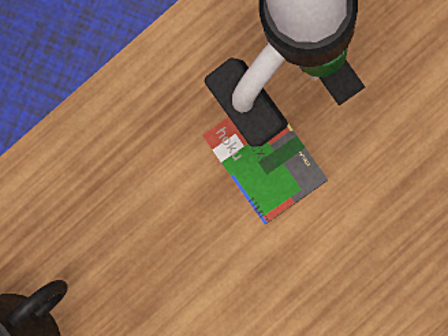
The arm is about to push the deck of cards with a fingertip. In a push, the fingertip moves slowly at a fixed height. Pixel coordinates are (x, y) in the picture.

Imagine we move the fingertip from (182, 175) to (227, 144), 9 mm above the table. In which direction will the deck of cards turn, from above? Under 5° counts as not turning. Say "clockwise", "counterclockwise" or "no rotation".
clockwise
